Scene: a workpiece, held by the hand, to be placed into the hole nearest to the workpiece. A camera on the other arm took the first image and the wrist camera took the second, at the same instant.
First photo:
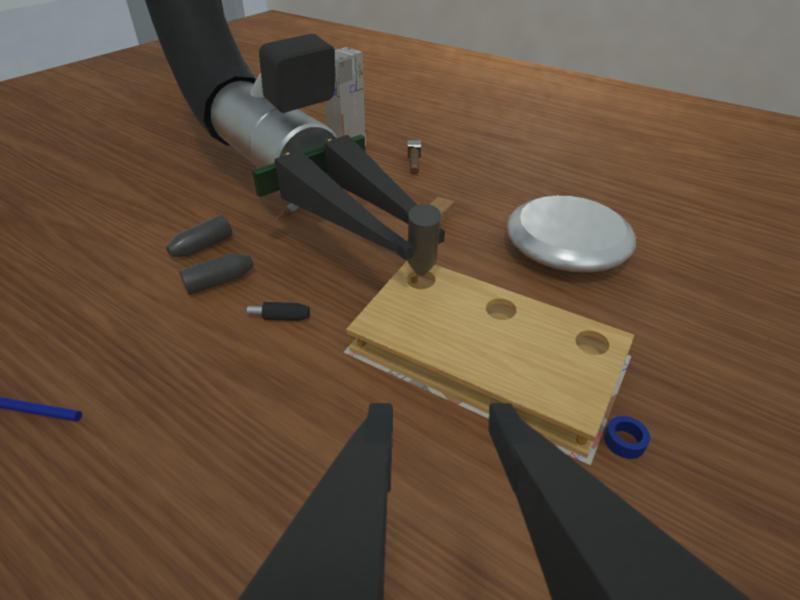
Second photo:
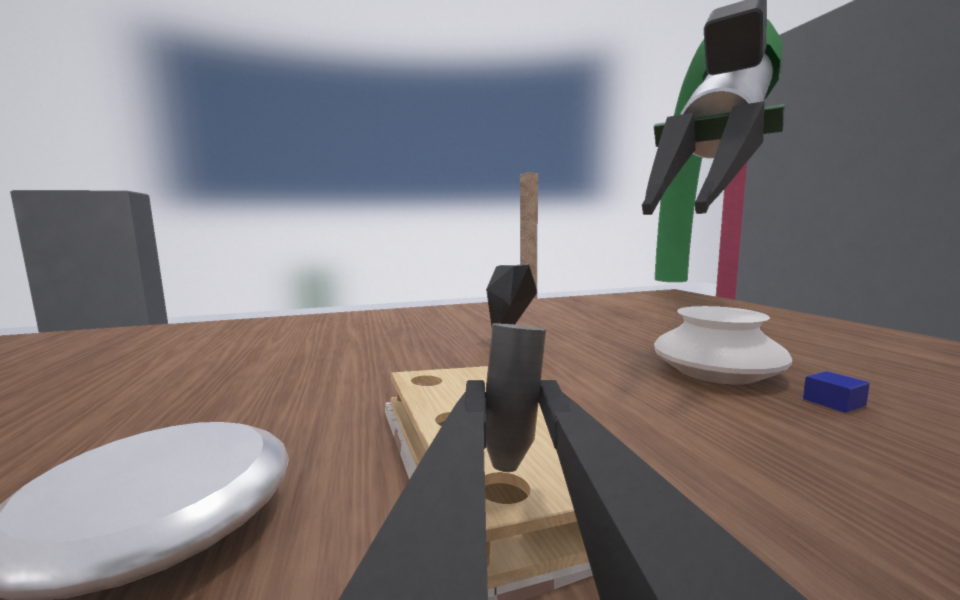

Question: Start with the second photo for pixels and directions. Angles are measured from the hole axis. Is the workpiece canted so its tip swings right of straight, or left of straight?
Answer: Left
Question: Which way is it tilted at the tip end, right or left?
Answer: left
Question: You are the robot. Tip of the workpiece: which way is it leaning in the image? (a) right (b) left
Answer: b
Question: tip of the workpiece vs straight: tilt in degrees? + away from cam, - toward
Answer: -8°
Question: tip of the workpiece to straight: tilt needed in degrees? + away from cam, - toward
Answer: +8°
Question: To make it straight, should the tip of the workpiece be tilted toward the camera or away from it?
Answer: The tip should be tilted 8° away from the camera.
